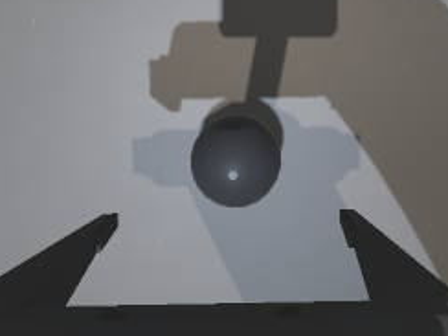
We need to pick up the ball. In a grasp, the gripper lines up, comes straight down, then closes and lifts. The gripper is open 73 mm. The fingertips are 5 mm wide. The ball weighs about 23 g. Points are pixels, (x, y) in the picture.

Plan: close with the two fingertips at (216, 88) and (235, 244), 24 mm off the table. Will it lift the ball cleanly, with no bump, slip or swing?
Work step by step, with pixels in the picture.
Way in: clear.
The fingers overlap it by 18 mm from their tips.
Width at the pads: 39 mm
Once gripped, the pads press on it about 15° from head-on.
Weight: about 23 g
Center of mass: (236, 159), 5 mm horizontally from the middle of where it's gripped
The pads can hold that.
Answer: Yes
